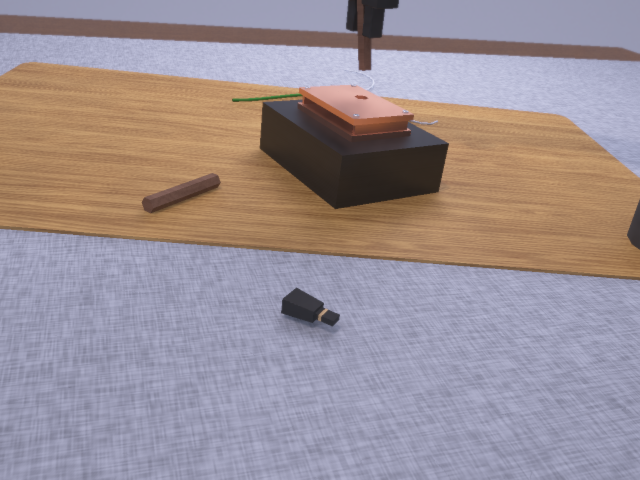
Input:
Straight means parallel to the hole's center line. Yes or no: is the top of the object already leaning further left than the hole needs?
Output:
yes
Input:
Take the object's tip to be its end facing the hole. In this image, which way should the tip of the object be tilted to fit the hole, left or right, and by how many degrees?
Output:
Left, 9 degrees
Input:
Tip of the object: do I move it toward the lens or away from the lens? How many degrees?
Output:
Away from the lens, 5°
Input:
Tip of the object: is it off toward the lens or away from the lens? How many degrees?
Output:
Toward the lens, 5°
